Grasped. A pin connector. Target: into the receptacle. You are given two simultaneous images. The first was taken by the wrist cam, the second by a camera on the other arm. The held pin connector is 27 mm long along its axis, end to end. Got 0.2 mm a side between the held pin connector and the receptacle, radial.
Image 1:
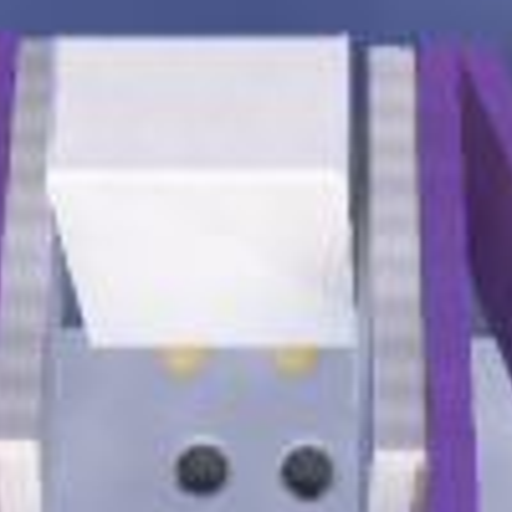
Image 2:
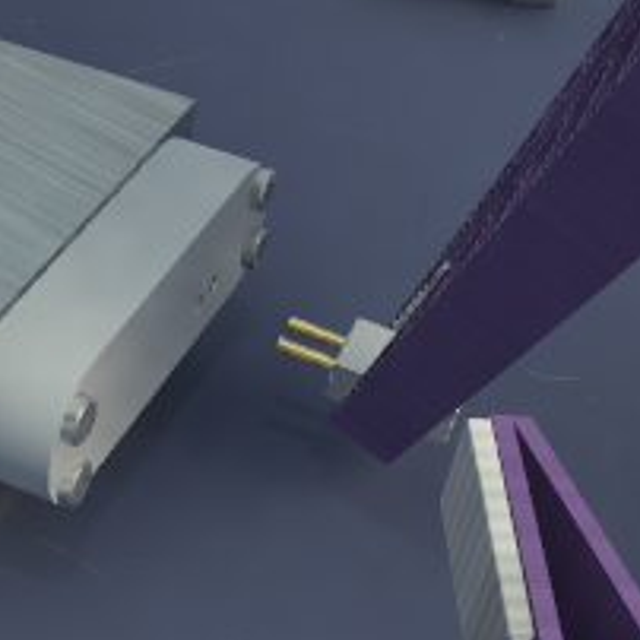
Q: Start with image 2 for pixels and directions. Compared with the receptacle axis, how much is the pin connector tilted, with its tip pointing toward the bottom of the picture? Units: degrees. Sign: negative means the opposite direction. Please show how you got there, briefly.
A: Tip at (283, 332)
10 mm back along its center line: (350, 359)
If it were straight, that would be at (350, 357)
The difference has a component of 2.3 px toward the bottom of the picture
At about 7.24 px/mm, that's 2.3 / 7.24 = 0.3 mm
Its rear end leans asin(0.3 / 10) = 2° that way, so its tip points toward the top of the picture
=> -2

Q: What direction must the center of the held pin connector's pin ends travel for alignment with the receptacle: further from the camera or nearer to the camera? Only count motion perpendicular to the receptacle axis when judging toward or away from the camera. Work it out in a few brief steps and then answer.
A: Tip at (283, 332), receptacle at (206, 293)
Gap along the axis ≈ 11.6 mm
Pushed straight in, it lands at (208, 305)
Its miss has a component of 5.3 px further from the camera
Scale that way ≈ 1.93 px/mm
Offset = 5.3 / 1.93 = 2.7 mm
=> nearer

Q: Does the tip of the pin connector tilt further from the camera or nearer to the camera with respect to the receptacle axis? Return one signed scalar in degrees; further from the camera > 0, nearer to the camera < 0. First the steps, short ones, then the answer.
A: If it were straight, the pin connector would be seen about 77° from end-on
It's seen about 84° from end-on
Its rear end leans 84 - 77 = 7° further from the camera, so its tip points nearer to the camera
=> -7

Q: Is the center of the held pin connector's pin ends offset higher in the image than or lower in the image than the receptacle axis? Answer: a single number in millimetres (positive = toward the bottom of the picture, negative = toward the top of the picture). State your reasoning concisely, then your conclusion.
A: Tip at (283, 332), receptacle at (206, 293)
Gap along the axis ≈ 11.6 mm
Pushed straight in, it lands at (208, 305)
Its miss has a component of 10.9 px toward the bottom of the picture
Scale that way ≈ 7.13 px/mm
Offset = 10.9 / 7.13 = 1.5 mm
=> 1.5
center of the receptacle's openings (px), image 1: (255, 468)
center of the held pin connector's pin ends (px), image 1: (236, 349)
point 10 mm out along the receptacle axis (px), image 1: (259, 422)
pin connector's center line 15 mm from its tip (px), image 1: (216, 222)
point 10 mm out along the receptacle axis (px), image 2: (272, 317)
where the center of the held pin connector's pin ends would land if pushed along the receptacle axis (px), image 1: (233, 407)

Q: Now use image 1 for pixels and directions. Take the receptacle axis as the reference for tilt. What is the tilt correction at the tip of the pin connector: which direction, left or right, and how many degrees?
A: Left, 4°

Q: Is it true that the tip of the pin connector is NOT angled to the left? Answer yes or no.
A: yes
